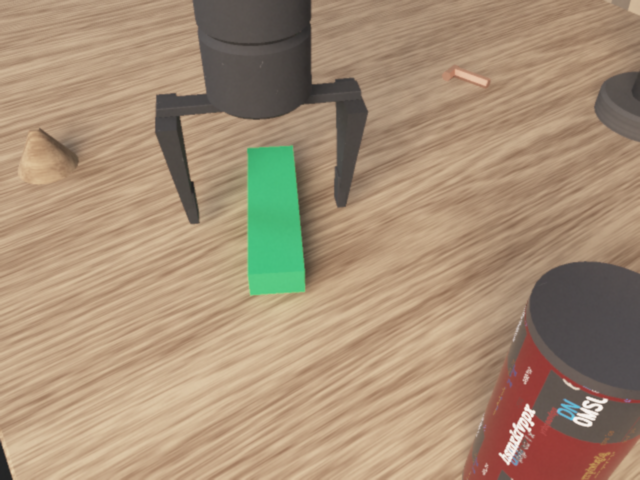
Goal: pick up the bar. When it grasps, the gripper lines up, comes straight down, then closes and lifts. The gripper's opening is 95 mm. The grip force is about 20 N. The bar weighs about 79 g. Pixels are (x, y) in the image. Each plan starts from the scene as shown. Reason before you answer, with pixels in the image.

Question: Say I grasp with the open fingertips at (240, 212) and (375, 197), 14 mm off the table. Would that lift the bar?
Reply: Way in: clear.
The fingers overlap it by 5 mm from their tips.
Width at the pads: 34 mm
Once gripped, the pads press on it head-on.
Weight: about 79 g
Center of mass: (273, 213), 1 mm horizontally from the middle of where it's gripped
The pads can hold that.
Answer: Yes

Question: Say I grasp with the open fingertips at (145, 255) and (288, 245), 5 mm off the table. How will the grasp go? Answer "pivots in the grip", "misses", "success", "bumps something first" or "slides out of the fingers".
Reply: Way in: a finger hits the bar at (288, 224).
Answer: bumps something first
